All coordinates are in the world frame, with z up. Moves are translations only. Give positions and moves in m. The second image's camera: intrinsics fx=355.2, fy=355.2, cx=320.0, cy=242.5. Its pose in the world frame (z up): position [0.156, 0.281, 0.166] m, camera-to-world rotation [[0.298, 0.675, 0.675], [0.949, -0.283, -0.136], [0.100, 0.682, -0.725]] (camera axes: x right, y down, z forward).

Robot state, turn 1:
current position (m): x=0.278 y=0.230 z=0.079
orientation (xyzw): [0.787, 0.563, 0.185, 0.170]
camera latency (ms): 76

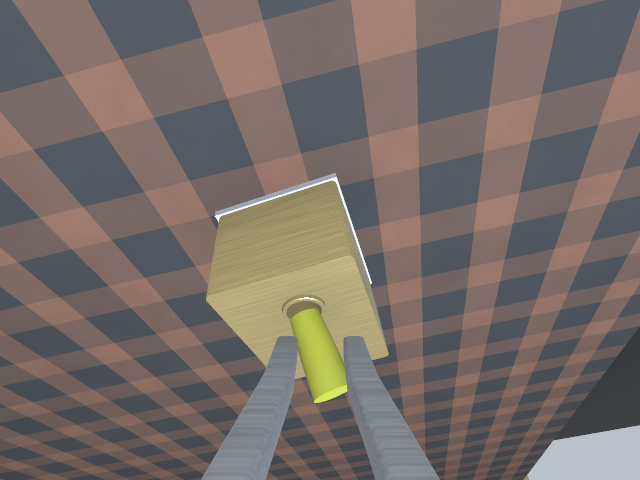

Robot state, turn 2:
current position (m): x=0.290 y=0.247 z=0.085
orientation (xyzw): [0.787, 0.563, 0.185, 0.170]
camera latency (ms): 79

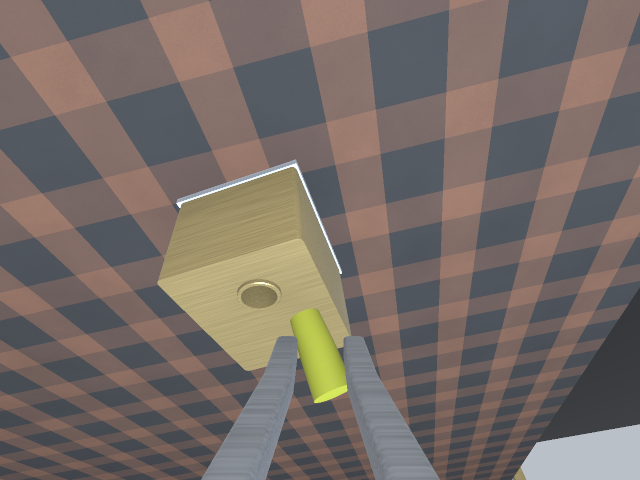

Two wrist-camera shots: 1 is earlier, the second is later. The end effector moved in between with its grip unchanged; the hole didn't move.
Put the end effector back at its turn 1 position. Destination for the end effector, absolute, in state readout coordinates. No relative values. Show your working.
Now at x=0.290 y=0.247 z=0.085
Move by x=-0.012 y=-0.017 z=-0.006
x: 0.290 - 0.012 = 0.278
y: 0.247 - 0.017 = 0.230
z: 0.085 - 0.006 = 0.079
=> x=0.278 y=0.230 z=0.079
